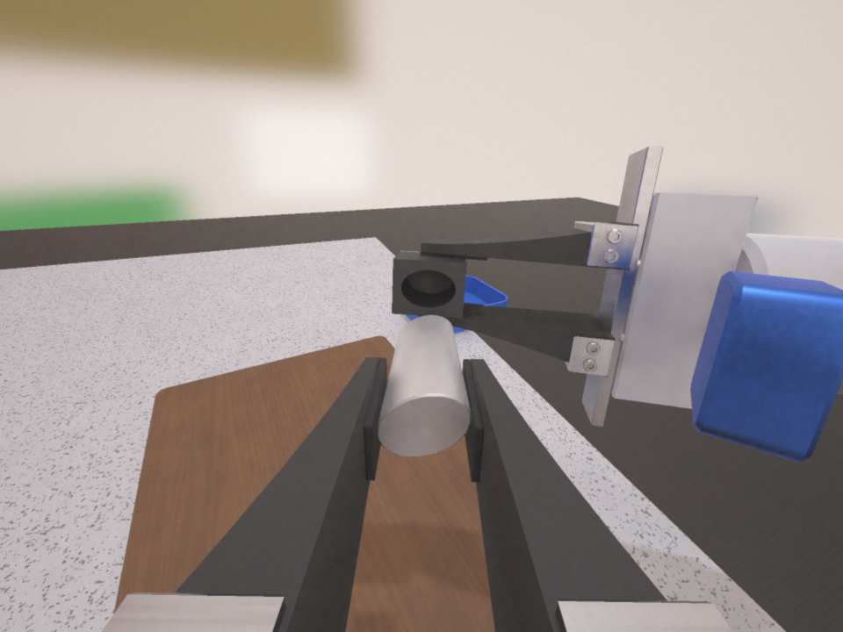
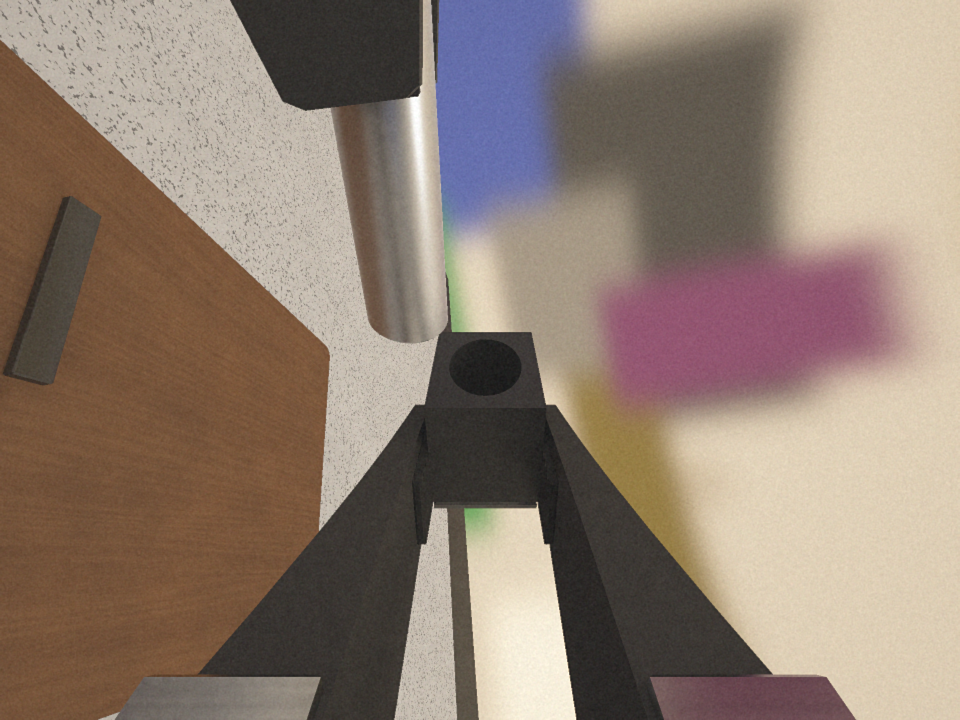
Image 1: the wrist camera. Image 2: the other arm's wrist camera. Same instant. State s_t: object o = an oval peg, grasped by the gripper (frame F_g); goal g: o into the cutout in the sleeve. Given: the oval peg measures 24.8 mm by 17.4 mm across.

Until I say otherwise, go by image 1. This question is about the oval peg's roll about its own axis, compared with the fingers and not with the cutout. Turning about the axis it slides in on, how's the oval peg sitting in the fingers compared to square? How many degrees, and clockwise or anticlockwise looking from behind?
20.7 degrees anticlockwise
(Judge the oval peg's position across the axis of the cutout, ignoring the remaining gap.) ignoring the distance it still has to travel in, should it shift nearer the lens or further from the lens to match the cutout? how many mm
nearer the lens, 17.6 mm
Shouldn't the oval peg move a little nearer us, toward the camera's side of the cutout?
Yes
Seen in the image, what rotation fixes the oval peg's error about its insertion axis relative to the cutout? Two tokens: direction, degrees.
clockwise 22.7
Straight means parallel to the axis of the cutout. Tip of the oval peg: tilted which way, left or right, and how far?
2.2° to the left
